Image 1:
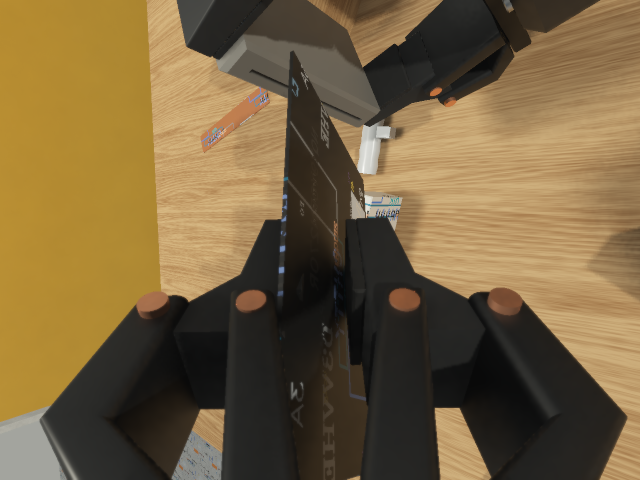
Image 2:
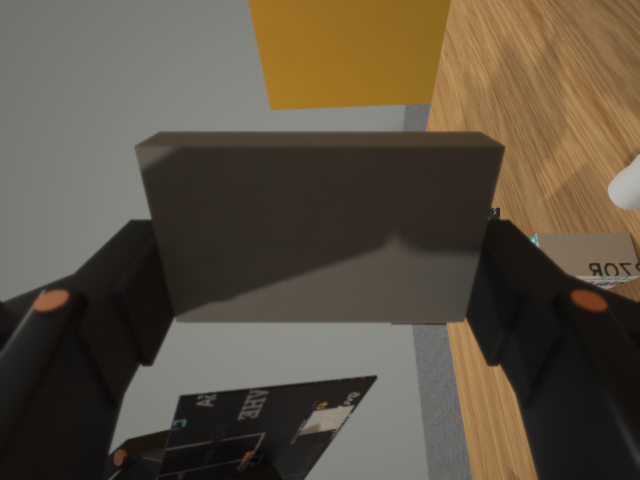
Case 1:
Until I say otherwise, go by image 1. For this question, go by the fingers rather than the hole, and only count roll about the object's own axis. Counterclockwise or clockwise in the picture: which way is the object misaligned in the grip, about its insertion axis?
counterclockwise
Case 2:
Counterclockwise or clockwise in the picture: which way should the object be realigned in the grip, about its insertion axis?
clockwise
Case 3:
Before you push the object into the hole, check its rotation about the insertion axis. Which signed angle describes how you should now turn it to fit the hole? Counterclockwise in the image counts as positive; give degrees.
+21°
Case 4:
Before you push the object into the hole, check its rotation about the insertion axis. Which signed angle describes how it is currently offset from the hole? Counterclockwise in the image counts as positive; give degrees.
-21°
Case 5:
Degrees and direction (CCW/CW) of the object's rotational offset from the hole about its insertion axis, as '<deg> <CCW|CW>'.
21 CW
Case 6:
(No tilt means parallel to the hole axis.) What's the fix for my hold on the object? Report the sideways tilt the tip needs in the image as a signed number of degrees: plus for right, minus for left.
-14°
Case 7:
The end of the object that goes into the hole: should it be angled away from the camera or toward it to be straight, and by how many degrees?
Toward the camera, 16°
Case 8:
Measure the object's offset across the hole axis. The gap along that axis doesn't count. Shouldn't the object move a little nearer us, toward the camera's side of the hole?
No
